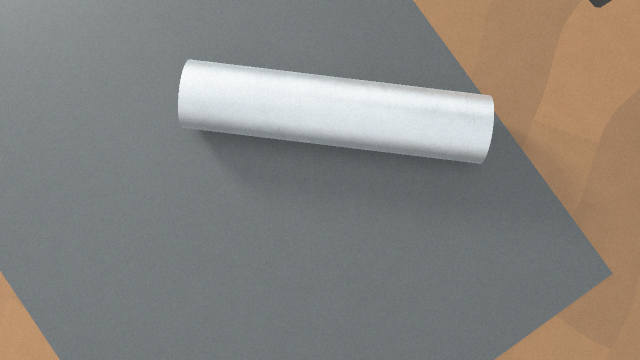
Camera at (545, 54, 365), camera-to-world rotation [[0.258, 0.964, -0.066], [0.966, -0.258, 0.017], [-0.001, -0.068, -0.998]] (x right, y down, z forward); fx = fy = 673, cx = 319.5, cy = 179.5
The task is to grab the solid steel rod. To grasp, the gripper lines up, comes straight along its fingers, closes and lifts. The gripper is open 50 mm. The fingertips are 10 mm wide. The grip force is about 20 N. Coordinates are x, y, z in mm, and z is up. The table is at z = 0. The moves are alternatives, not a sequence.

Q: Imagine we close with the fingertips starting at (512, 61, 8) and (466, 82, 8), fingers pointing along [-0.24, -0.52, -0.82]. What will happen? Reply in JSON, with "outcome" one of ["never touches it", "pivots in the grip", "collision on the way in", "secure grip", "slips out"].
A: {"outcome": "secure grip"}

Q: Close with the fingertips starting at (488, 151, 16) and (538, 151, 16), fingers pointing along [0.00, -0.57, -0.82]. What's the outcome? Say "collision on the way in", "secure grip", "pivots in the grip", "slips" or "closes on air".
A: slips

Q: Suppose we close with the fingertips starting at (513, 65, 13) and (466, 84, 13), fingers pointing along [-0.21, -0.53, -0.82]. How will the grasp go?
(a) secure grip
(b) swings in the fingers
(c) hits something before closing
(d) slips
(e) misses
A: a
